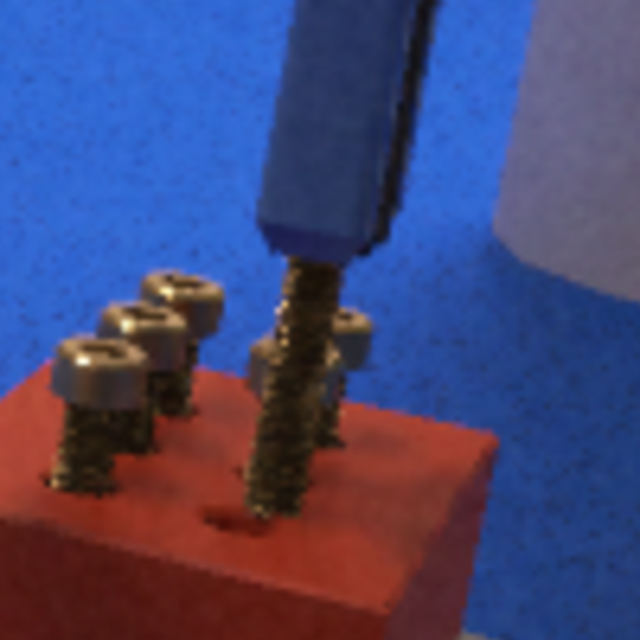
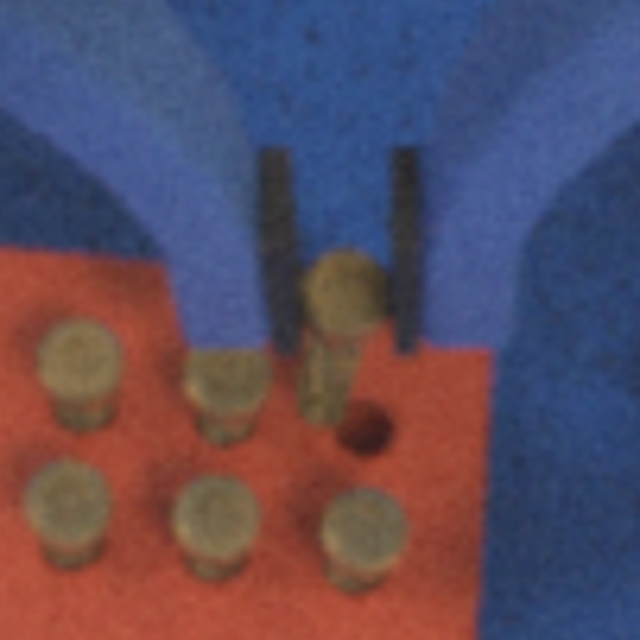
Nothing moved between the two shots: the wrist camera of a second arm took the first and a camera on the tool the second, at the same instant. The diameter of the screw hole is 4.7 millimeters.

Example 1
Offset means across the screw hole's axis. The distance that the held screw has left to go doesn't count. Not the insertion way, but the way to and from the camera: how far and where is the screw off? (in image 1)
3.1 mm too far from the camera
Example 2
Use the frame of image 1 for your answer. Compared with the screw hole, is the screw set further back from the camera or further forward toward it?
Further back
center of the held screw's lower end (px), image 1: (271, 509)
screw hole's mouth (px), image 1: (238, 520)
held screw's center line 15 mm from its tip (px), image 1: (311, 291)
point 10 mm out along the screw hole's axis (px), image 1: (264, 374)
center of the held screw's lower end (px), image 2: (322, 404)
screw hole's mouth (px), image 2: (364, 426)
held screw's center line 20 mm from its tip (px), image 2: (343, 307)
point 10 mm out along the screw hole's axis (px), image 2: (377, 382)
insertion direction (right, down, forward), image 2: [-0.10, 0.17, 0.98]
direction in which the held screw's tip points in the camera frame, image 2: [-0.10, 0.17, 0.98]
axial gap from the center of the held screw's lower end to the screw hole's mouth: 0.0002 m
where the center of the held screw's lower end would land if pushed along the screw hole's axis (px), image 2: (321, 404)
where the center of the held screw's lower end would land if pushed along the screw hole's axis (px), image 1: (271, 511)
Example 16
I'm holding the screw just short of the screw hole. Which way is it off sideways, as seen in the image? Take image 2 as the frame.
Left.
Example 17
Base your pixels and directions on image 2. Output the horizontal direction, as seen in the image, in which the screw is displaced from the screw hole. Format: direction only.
left
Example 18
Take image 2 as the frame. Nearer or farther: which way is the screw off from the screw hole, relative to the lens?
Farther
